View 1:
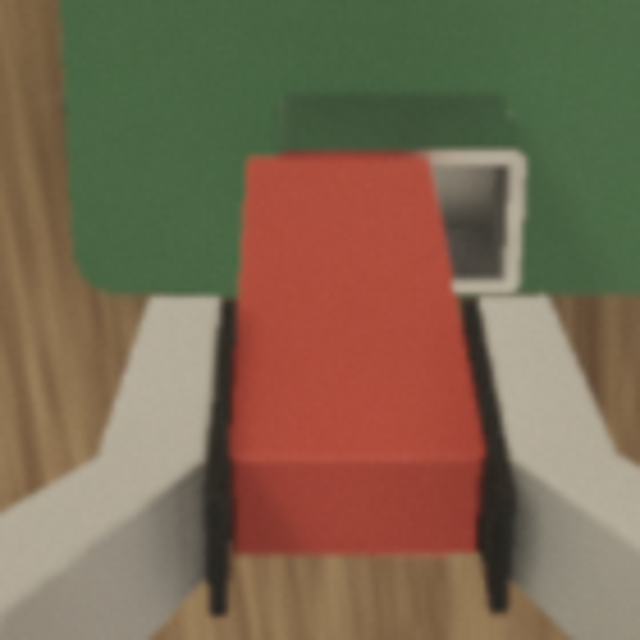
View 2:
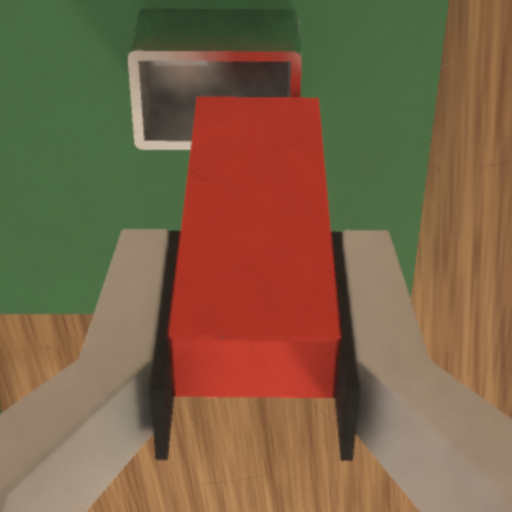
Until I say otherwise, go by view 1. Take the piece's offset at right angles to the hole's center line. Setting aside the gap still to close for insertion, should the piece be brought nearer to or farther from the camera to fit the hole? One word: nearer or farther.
farther
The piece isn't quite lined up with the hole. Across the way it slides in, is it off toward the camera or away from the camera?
toward
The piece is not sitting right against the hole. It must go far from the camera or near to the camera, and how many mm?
Far from the camera, by 4.1 mm.
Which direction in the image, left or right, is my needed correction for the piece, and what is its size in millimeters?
Right, 6.4 mm
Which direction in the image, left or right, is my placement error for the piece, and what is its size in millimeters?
Left, 6.4 mm
